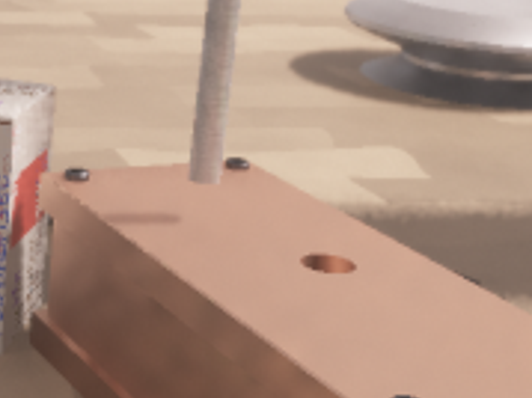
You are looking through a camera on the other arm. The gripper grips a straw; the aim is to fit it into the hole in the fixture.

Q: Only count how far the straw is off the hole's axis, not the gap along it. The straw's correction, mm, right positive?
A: 23.3 mm
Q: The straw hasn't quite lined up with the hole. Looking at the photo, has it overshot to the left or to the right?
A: It has overshot to the left.
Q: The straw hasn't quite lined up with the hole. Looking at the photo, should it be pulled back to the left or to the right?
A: It should be pulled back to the right.
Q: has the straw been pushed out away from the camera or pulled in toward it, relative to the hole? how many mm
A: pushed out away from the camera, 17.2 mm
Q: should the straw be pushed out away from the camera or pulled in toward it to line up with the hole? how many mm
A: pulled in toward the camera, 17.2 mm
